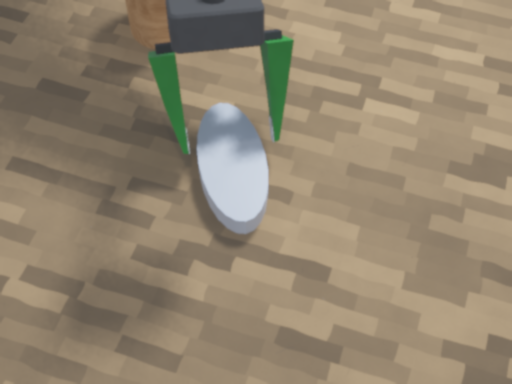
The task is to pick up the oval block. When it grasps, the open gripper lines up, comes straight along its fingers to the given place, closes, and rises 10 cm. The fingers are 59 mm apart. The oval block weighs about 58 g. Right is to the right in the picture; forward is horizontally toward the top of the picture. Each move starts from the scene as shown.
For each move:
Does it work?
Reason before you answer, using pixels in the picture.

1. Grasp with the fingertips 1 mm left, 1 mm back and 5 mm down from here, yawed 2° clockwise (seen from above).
Open fingertips: (188, 157) and (270, 147)
Their height above the table: 15 mm
Way in: clear.
The fingers overlap it by 7 mm from their tips.
Width at the pads: 46 mm
Once gripped, the pads press on it about 5° from head-on.
Weight: about 58 g
Center of mass: (232, 165)
The pads can hold that.
Answer: Yes

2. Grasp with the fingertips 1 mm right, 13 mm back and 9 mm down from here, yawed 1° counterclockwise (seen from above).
Open fingertips: (190, 175) and (273, 162)
Their height above the table: 11 mm
Way in: clear.
The fingers overlap it by 12 mm from their tips.
Width at the pads: 46 mm
Once gripped, the pads press on it head-on.
Weight: about 58 g
Center of mass: (232, 165)
The pads can hold that.
Answer: Yes

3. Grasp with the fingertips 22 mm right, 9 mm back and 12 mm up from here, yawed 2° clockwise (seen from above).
Open fingertips: (220, 151) and (305, 141)
Their height above the table: 33 mm
Way in: clear.
Between the pads: nothing. They close 16 mm short of it.
Answer: No

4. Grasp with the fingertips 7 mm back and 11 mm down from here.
Open fingertips: (189, 169) and (271, 157)
Their height above the table: 10 mm
Way in: clear.
The fingers overlap it by 14 mm from their tips.
Width at the pads: 46 mm
Once gripped, the pads press on it head-on.
Weight: about 58 g
Center of mass: (232, 165)
The pads can hold that.
Answer: Yes

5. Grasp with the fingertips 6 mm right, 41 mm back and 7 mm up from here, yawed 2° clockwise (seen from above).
Open fingertips: (194, 195) and (282, 184)
Their height above the table: 27 mm
Way in: clear.
Between the pads: nothing. They close 9 mm short of it.
Answer: No

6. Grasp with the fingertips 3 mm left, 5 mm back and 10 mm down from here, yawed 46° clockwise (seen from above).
Open fingertips: (195, 140) and (261, 180)
Their height above the table: 10 mm
Way in: a finger hits the oval block at (204, 125).
Answer: No
